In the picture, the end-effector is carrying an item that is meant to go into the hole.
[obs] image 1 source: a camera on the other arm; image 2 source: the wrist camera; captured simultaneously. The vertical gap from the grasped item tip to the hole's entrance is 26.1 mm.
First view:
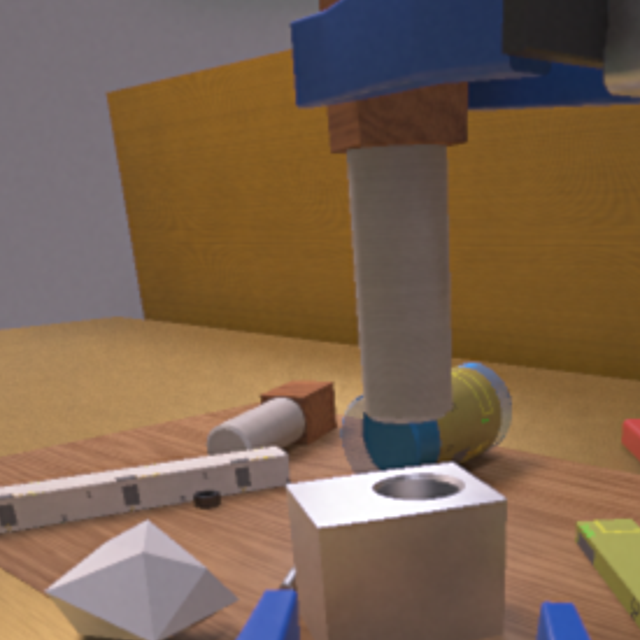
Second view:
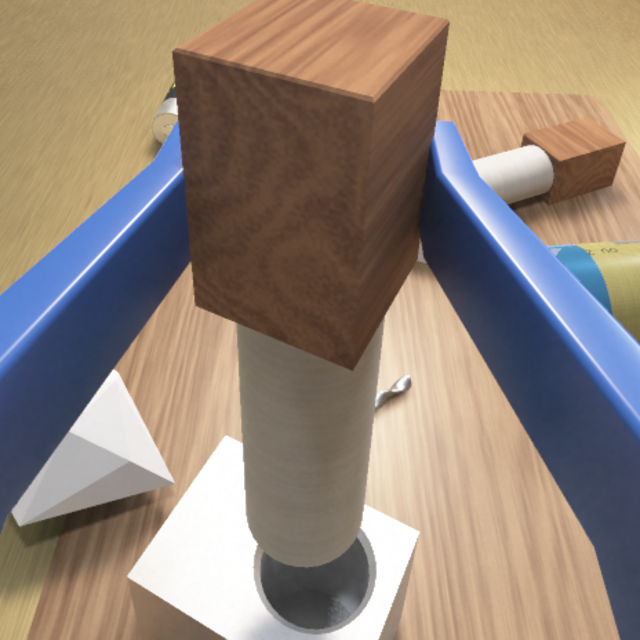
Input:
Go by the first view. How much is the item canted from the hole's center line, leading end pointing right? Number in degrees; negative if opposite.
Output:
1

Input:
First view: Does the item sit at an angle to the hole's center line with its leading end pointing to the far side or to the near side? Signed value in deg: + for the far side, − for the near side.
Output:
0

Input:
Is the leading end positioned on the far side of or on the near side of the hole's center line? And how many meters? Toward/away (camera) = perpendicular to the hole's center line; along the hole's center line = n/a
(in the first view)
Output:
0.002 m to the near side

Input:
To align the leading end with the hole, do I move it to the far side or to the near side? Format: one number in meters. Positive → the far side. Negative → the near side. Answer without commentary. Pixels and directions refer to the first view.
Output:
0.002

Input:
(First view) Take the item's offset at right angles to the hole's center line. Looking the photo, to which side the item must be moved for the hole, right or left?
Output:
Right

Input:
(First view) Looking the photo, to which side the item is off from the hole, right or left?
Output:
Left

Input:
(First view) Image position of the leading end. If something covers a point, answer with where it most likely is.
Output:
[408, 414]

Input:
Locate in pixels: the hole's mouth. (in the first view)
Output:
[418, 486]

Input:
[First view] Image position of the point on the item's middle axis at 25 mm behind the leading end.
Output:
[405, 336]

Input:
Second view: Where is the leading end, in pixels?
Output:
[304, 510]

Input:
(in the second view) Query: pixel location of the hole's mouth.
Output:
[314, 564]

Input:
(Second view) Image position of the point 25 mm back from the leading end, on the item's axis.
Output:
[306, 450]

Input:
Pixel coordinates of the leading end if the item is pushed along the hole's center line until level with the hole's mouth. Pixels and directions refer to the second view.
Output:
[301, 563]

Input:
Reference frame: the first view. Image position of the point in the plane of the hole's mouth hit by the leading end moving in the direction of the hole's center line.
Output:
[410, 488]

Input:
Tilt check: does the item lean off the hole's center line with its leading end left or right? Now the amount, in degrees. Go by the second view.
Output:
1° right

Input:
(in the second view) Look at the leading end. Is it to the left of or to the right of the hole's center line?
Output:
Left
